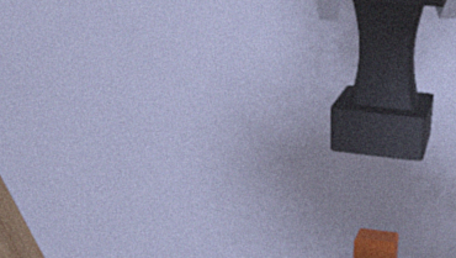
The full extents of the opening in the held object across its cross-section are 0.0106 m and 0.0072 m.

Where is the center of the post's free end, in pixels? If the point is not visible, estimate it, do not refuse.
(376, 235)
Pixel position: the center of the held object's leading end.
(382, 141)
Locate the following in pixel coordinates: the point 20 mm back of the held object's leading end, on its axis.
(386, 58)
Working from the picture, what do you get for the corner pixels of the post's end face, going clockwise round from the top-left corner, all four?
(361, 227), (396, 232), (392, 242), (356, 237)
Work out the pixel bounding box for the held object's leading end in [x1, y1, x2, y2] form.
[328, 123, 431, 162]
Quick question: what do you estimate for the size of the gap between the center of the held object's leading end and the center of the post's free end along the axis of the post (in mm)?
24.5
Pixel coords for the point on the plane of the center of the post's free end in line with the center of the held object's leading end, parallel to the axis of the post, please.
(377, 235)
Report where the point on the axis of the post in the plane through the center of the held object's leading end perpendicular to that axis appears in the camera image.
(381, 141)
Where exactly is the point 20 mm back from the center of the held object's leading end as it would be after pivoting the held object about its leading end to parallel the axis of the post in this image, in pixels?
(386, 57)
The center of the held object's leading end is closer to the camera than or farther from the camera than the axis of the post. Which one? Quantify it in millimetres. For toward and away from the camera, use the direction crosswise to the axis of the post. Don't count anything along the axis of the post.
0.0 mm
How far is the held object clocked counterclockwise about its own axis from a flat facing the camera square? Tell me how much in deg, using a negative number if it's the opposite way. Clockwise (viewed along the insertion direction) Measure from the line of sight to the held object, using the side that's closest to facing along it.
-9
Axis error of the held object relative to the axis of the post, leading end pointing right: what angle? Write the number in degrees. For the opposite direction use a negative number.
0
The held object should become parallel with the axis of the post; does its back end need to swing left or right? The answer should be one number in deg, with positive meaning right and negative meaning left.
0
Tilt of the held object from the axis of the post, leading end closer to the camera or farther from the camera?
farther
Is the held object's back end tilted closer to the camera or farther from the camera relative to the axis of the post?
closer
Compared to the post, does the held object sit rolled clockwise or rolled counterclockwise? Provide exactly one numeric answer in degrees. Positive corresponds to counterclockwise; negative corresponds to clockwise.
0
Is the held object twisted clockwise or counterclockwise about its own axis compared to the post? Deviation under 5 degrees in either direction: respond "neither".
neither
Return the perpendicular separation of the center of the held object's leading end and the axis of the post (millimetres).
0.1
